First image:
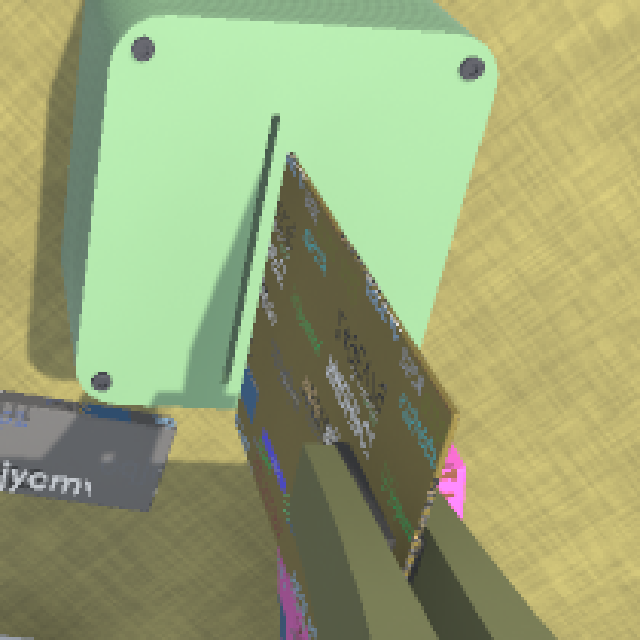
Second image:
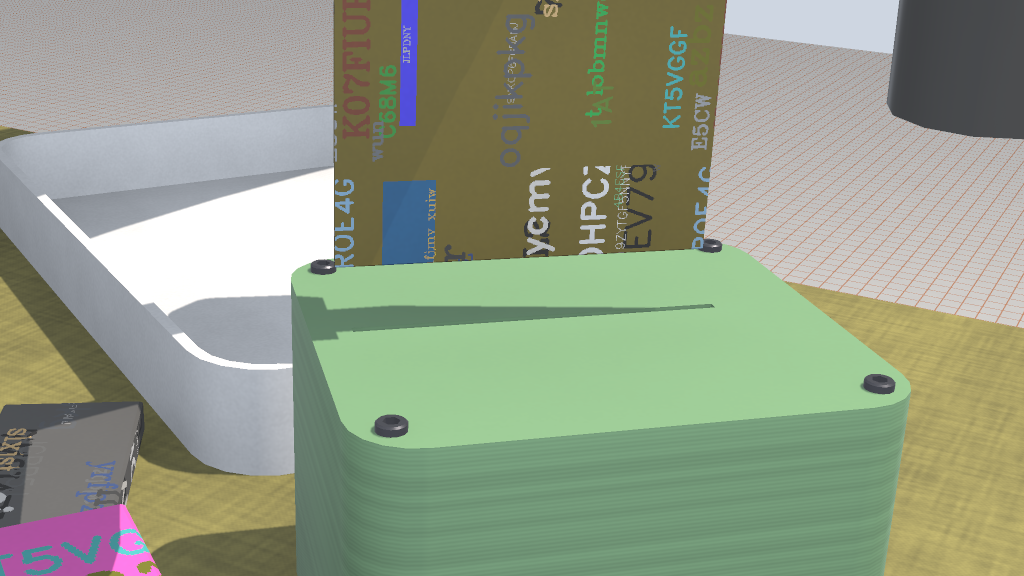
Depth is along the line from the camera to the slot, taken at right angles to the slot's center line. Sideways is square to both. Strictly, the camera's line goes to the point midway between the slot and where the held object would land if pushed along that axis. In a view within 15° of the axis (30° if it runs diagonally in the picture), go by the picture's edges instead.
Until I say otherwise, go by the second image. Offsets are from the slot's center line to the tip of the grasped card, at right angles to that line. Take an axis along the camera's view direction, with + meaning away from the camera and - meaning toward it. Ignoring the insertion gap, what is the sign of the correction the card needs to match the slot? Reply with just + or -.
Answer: +

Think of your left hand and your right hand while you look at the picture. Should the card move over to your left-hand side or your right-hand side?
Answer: It should move over to the right-hand side.

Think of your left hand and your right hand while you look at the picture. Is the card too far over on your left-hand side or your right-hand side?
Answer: It's too far over on the left-hand side.
